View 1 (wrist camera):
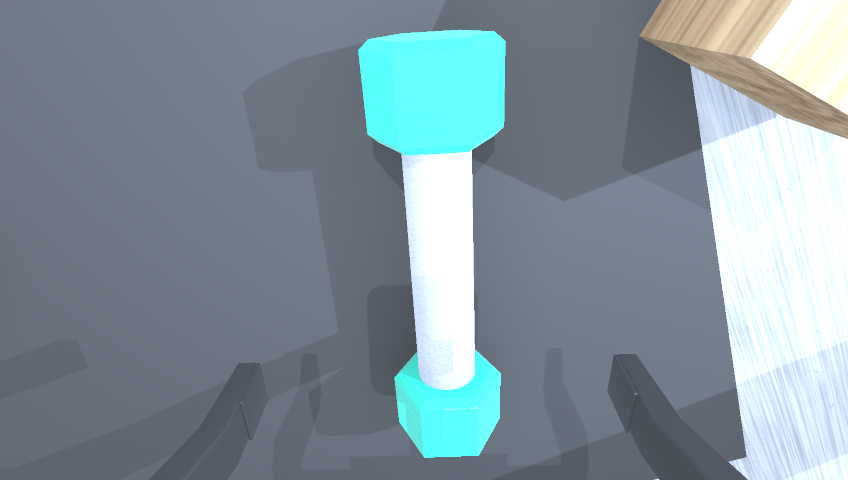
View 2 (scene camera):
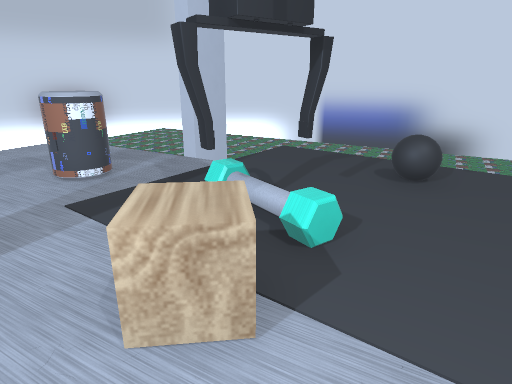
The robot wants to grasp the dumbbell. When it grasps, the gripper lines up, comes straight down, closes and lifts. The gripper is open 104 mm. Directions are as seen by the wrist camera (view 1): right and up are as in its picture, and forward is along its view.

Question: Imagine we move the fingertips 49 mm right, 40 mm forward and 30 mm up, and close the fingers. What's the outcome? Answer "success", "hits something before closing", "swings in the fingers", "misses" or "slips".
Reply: hits something before closing

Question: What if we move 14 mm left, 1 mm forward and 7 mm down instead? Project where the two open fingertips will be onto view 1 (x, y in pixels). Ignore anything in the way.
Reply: (221, 402) and (563, 394)

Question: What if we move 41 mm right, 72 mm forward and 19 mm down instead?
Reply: (407, 376) and (640, 371)

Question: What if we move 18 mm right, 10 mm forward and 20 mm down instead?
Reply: (329, 434) and (654, 427)

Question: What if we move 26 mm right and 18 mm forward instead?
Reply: (359, 366) and (669, 358)
